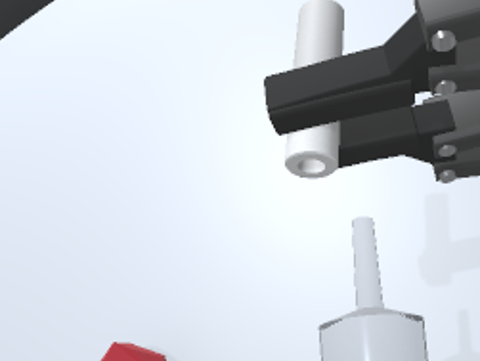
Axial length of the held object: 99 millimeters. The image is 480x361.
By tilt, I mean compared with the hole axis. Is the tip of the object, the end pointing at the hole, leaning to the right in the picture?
No
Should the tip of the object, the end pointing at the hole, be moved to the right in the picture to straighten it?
Yes
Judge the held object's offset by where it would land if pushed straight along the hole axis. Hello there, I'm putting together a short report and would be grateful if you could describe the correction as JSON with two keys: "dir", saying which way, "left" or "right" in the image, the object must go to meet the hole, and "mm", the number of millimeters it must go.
{"dir": "left", "mm": 11.8}
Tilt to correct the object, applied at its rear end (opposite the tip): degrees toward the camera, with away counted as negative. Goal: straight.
7°
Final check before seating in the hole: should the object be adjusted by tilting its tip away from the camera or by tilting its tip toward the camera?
It should be adjusted by tilting its tip 7° away from the camera.
